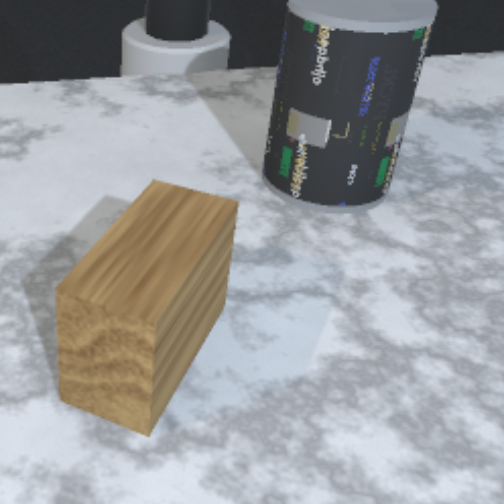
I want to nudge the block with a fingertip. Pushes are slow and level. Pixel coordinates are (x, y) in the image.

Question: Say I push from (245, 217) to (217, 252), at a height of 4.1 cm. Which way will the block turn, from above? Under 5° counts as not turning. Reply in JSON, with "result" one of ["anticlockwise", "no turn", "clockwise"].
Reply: {"result": "clockwise"}
